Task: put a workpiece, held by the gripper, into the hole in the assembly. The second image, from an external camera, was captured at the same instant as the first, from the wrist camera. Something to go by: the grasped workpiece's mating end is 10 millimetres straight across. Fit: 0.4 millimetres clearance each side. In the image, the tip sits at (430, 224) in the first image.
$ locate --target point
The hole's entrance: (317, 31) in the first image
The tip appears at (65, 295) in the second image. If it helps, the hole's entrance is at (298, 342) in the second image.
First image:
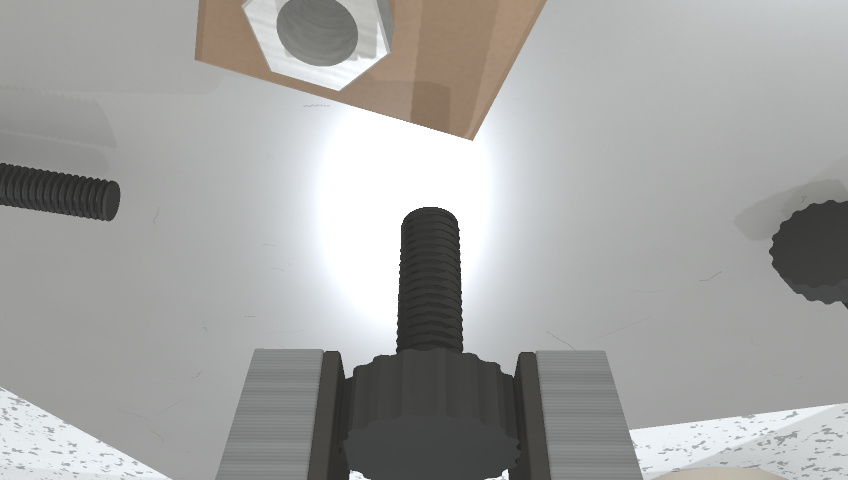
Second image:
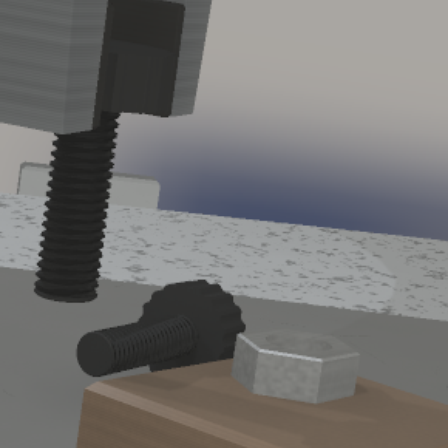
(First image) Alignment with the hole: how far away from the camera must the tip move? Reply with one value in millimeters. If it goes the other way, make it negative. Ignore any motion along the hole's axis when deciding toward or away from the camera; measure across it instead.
-31.5
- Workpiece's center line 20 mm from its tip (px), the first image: (429, 324)
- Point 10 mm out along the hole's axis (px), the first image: (305, 76)
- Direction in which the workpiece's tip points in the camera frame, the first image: [0.01, -0.76, 0.65]
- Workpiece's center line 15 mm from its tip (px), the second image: (77, 202)
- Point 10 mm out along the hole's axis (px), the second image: (307, 282)
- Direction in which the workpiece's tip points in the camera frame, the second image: [-0.16, 0.98, 0.13]
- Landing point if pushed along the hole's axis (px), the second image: (62, 316)
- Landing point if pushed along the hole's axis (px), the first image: (430, 209)

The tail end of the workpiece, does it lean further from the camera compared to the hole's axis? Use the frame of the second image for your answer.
No

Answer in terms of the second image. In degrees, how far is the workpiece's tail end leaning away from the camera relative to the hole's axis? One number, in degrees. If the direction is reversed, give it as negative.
-2

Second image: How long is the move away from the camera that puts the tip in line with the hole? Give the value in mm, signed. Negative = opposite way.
1.7
